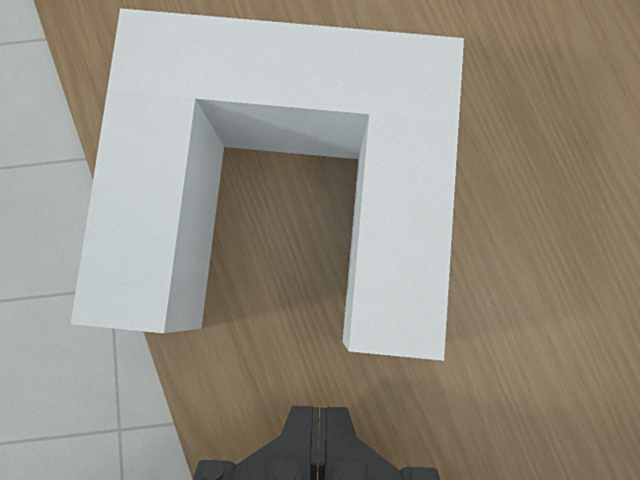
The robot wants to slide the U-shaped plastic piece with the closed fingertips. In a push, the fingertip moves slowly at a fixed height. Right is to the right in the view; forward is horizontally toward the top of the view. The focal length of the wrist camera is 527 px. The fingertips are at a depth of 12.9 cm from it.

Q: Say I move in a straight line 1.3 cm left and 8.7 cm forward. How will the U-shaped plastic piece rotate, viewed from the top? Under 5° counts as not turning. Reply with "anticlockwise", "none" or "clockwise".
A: none

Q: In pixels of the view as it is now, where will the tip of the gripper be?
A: (269, 85)

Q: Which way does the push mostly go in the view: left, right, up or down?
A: up
